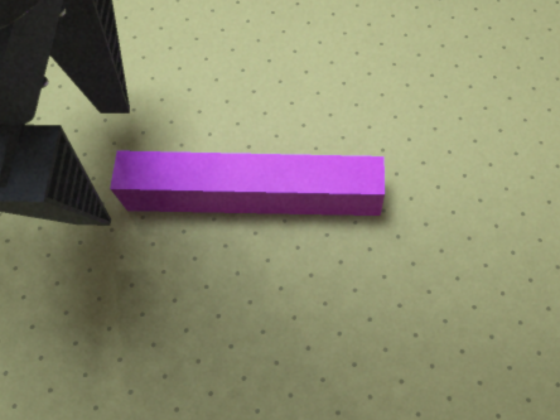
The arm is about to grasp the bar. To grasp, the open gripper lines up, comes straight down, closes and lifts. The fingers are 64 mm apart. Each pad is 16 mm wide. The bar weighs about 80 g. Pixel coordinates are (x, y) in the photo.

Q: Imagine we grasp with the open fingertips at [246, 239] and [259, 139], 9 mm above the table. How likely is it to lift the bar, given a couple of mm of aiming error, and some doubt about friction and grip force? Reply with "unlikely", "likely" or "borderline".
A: likely
